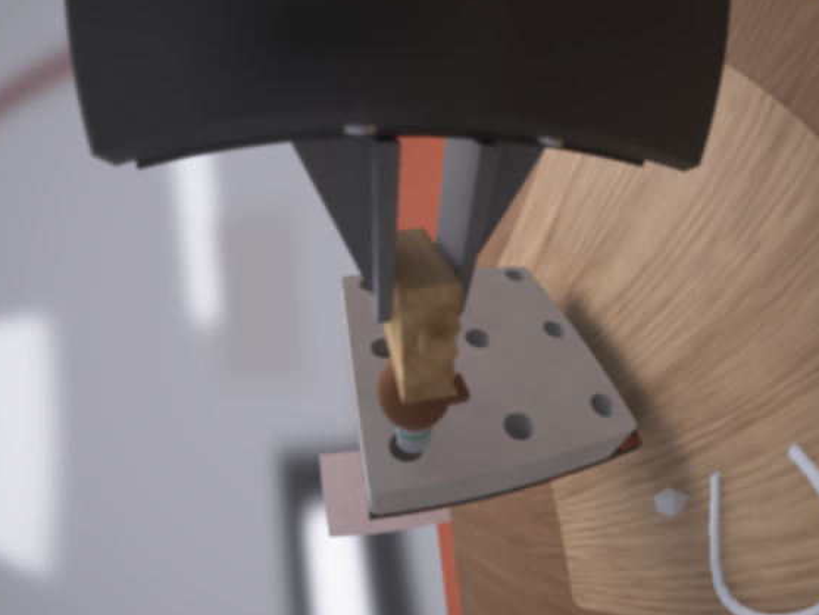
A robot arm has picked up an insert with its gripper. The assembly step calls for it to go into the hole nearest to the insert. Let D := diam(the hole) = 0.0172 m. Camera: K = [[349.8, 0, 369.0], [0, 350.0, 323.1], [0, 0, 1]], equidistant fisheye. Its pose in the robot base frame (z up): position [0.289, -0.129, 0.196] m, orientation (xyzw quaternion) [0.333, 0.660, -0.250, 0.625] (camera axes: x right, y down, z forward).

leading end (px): (414, 439)
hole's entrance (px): (406, 446)
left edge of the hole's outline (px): (388, 442)
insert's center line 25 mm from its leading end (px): (414, 404)
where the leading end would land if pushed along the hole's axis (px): (411, 452)
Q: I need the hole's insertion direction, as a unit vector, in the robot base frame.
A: [1.00, 0.00, 0.00]
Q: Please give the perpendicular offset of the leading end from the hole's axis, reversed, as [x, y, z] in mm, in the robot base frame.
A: [0.0, -3.6, 1.6]
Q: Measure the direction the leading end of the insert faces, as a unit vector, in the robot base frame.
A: [1.00, 0.06, -0.07]
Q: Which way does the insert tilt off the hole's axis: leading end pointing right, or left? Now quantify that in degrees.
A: 5° right
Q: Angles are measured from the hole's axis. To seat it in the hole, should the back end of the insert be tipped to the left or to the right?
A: right
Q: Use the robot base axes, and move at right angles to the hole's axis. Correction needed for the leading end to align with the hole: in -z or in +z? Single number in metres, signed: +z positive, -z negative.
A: +0.0016
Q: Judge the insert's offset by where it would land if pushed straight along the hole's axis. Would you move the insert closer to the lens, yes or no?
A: No
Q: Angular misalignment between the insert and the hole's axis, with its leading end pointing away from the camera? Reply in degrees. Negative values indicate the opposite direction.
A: -2
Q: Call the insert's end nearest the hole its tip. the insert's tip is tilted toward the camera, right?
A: yes
